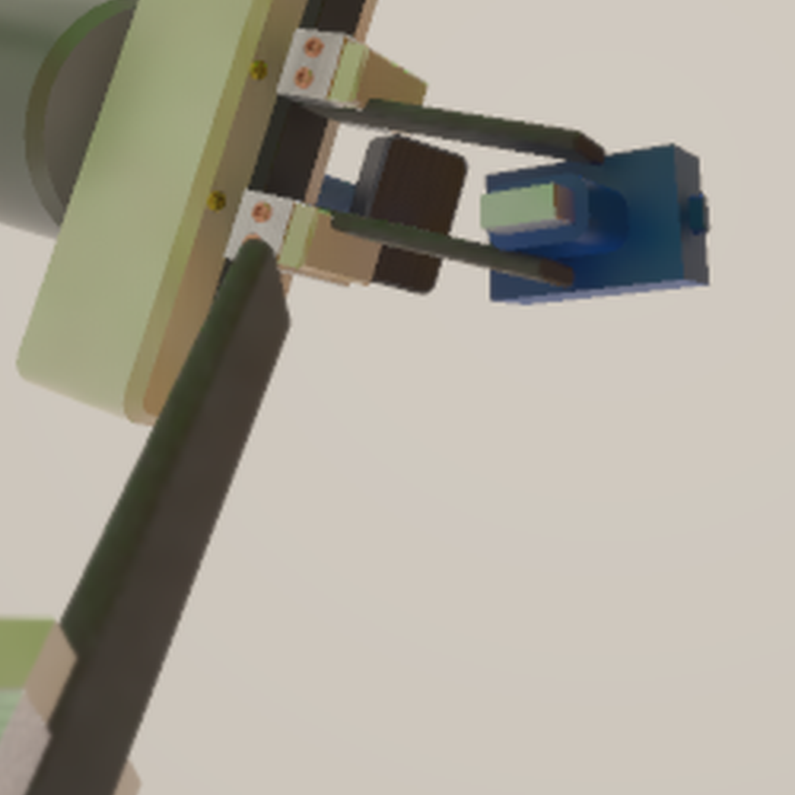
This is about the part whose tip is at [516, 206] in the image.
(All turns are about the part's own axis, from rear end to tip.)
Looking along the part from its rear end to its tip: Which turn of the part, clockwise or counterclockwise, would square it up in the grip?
counterclockwise
